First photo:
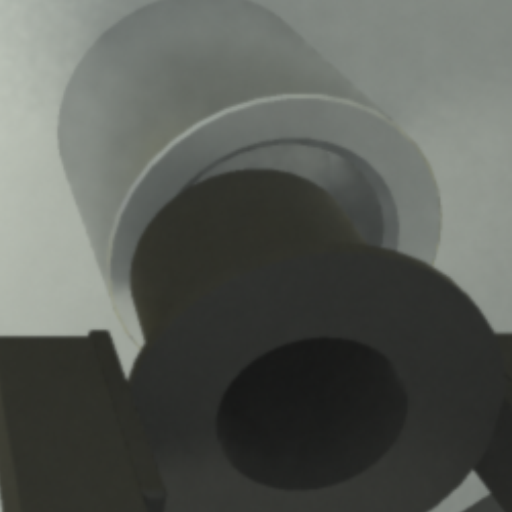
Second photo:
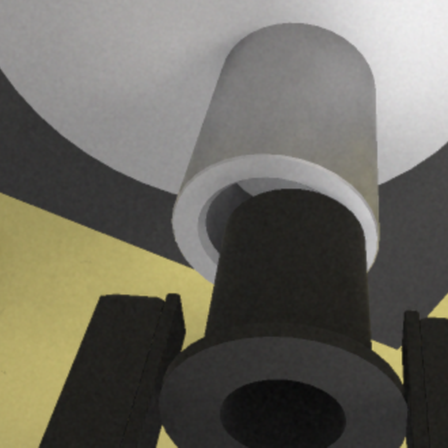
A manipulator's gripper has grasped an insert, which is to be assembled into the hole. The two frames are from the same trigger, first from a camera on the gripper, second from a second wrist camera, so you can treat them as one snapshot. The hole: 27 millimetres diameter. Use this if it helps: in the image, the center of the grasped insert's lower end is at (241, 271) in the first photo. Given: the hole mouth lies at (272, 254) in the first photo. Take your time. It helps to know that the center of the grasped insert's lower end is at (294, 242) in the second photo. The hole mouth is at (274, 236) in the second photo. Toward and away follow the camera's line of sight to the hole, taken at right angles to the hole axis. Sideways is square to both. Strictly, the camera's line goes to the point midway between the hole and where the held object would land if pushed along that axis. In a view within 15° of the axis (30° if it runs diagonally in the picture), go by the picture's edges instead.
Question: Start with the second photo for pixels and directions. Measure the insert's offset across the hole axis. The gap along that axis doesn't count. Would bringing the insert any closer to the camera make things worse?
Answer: Yes
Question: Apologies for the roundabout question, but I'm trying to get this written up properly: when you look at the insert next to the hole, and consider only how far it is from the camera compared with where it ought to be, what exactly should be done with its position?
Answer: Move it farther from the camera
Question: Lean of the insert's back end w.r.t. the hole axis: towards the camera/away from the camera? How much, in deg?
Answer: 0.7 degrees towards
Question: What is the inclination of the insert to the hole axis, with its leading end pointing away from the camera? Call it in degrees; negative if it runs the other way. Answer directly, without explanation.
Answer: 0.7
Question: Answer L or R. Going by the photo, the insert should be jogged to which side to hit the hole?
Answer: L
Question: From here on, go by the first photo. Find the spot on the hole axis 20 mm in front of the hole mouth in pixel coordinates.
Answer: (327, 338)
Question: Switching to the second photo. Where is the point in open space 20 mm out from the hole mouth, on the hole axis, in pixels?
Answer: (258, 337)
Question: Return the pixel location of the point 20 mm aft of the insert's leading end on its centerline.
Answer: (287, 347)
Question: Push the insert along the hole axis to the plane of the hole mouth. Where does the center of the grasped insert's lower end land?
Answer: (295, 233)
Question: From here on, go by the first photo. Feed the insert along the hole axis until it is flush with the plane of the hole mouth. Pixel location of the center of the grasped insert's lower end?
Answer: (237, 263)
